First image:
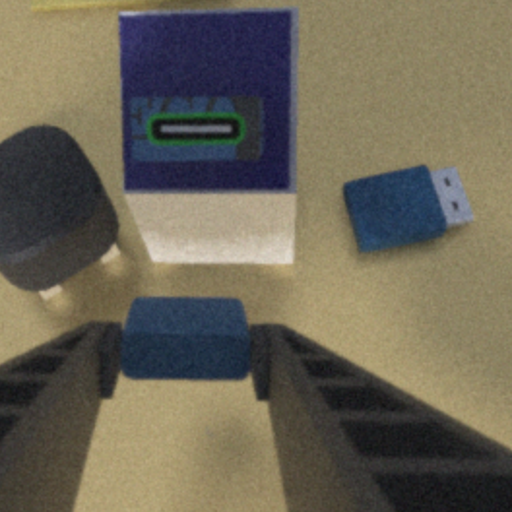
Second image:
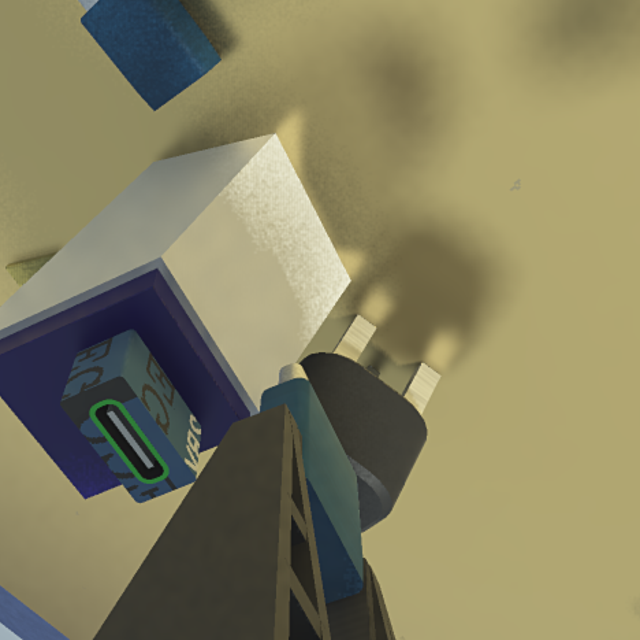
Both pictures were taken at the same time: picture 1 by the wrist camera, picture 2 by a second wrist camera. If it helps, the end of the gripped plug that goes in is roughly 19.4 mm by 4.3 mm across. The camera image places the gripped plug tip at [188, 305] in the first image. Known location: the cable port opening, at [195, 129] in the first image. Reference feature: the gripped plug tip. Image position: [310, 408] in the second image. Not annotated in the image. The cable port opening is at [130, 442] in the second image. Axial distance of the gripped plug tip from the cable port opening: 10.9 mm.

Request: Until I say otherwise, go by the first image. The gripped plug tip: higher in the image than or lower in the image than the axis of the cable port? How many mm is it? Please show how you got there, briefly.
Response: Tip at [188, 305], cable port at [195, 129]
Gap along the axis ≈ 10.9 mm
Pushed straight in, it lands at [193, 294]
Its miss has a component of 165.0 px toward the bottom of the picture
Scale that way ≈ 4.34 px/mm
Offset = 165.0 / 4.34 = 38.0 mm
=> Lower, 38.0 mm
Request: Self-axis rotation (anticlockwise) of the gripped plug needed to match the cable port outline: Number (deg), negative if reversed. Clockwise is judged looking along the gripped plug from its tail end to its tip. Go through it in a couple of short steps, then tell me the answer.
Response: Across its tip, its midline runs from [143, 305] to [232, 306]
Matched to the cable port, that would run from [143, 306] to [232, 305]
So it's rolled about 2° clockwise
=> +2
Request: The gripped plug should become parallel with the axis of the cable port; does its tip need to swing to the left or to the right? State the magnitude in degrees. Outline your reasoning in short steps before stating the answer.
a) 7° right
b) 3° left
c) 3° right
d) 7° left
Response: Tip at [188, 305]
30 mm back along its center line: [186, 347]
If it were straight, that would be at [167, 347]
The difference has a component of 18.7 px to the right
At about 5.49 px/mm, that's 18.7 / 5.49 = 3.4 mm
Its tail end leans asin(3.4 / 30) = 7° that way, so its tip points to the left
=> a
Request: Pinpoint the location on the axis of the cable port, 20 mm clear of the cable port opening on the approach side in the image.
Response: [183, 131]
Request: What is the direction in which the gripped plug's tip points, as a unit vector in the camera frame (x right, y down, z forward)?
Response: [0.00, -0.19, 0.98]
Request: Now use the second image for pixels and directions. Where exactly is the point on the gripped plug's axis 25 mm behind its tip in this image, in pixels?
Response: [309, 495]
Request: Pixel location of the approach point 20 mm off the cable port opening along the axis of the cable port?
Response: [114, 516]
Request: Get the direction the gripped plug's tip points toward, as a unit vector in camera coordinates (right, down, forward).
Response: [0.00, -0.42, 0.91]
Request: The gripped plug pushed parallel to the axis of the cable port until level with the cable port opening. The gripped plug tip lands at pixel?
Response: [307, 373]
